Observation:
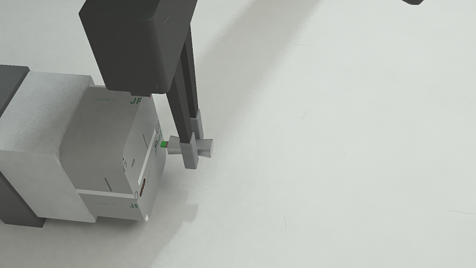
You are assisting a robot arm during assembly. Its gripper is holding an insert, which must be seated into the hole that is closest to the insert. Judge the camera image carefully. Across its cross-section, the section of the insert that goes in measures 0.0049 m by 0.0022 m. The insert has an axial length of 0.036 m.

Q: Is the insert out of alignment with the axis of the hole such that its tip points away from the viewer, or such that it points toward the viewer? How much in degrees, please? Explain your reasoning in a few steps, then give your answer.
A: If it were straight, the insert would be seen about 74° from end-on
It's seen about 74° from end-on
Its rear end leans 74 - 74 = 0°
Answer: 0 degrees
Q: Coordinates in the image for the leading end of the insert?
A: (161, 144)
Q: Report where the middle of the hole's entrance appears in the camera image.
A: (155, 143)
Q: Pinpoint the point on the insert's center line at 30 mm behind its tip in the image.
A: (203, 147)
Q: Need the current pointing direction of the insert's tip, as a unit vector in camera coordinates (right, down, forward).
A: [-0.99, -0.08, 0.10]
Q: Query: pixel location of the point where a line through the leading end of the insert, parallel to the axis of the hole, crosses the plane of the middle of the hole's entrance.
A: (155, 143)
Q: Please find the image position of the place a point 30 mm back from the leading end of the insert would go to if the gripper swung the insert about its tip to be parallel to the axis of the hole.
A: (203, 147)
